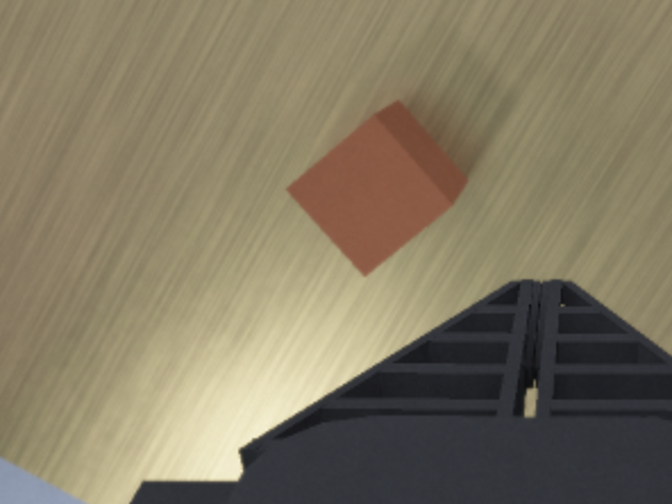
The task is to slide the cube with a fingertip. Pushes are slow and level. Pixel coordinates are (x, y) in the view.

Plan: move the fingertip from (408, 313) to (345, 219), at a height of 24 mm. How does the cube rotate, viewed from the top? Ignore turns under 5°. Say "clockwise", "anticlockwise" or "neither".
clockwise

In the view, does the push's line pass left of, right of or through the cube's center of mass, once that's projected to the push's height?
Left of it

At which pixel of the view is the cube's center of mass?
(382, 184)

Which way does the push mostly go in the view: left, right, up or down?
up
